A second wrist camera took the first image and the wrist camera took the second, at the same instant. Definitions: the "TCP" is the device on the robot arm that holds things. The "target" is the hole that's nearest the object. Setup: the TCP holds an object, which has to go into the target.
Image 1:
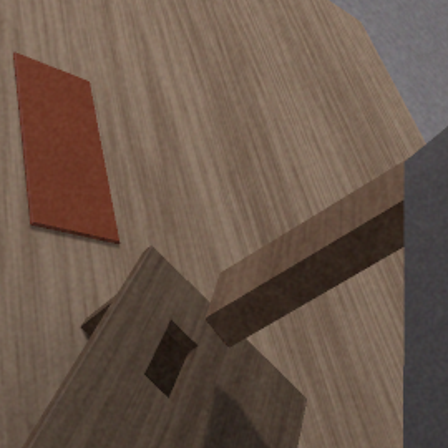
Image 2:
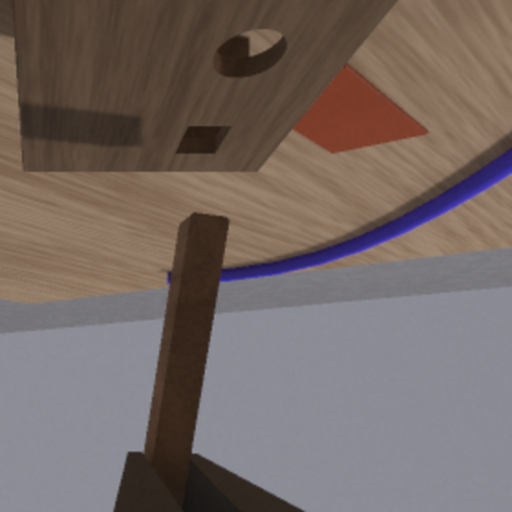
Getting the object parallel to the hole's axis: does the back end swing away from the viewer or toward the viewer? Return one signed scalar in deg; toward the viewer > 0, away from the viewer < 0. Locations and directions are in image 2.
5.3

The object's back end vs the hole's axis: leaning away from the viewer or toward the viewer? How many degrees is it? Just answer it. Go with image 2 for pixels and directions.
away, 5.3 deg

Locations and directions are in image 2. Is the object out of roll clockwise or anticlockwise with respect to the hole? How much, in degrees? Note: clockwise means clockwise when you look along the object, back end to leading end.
0.0 deg

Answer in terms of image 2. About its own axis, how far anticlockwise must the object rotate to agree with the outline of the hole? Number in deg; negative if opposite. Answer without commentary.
0.0

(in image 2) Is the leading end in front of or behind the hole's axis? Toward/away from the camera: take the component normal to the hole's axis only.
behind

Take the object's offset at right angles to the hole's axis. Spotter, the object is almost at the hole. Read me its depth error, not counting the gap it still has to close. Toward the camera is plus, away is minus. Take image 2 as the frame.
-3.4 mm
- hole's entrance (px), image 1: (172, 359)
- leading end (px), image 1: (221, 310)
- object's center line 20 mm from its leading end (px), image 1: (302, 262)
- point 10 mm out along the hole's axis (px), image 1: (205, 336)
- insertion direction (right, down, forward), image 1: [-0.70, 0.62, 0.36]
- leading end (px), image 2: (203, 219)
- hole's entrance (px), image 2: (202, 140)
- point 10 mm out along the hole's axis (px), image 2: (201, 190)
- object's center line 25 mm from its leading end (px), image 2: (184, 341)
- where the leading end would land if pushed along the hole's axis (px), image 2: (204, 145)
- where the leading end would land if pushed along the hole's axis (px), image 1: (173, 344)
